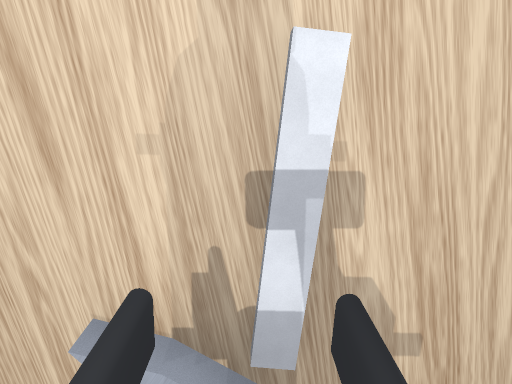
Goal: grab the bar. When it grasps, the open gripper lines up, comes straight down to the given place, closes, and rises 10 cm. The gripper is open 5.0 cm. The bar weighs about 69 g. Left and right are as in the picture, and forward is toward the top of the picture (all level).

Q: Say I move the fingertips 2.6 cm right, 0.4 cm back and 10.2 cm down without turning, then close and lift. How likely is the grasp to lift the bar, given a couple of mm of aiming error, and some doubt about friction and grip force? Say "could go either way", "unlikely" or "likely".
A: likely

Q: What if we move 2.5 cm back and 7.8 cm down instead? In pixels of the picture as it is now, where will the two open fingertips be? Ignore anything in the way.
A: (200, 268) and (295, 271)

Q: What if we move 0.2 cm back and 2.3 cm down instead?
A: (173, 286) and (316, 290)

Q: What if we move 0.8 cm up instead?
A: (146, 340) and (339, 344)
